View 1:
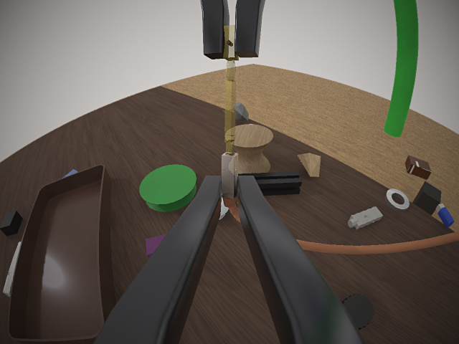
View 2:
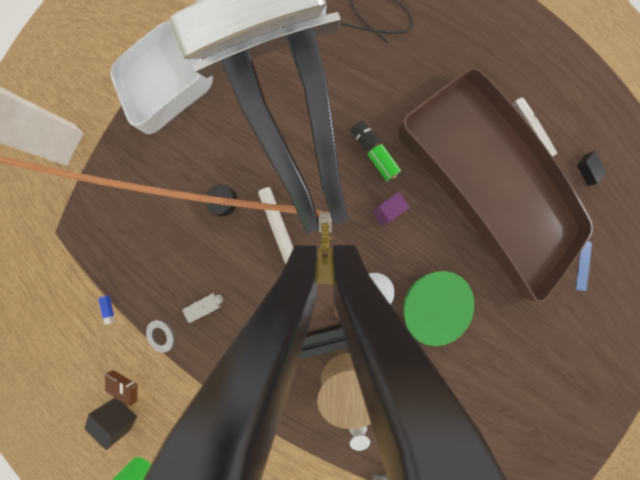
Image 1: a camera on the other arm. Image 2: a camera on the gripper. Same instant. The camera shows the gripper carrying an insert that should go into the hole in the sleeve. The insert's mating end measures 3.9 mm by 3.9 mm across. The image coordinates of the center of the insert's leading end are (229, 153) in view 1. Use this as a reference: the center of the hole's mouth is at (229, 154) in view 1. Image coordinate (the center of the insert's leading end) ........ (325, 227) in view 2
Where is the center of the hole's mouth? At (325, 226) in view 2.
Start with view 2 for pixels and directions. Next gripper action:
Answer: It's lined up and straight, so guide it straight in.
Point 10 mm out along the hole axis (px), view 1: (229, 135)
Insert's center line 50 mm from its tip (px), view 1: (231, 57)
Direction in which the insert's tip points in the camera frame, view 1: [-0.01, 0.94, 0.33]
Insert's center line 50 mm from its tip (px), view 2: (325, 258)
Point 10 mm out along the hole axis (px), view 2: (325, 231)
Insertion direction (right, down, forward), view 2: [0.01, -0.30, 0.95]
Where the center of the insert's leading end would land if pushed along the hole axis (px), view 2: (325, 227)
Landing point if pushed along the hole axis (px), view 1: (229, 154)
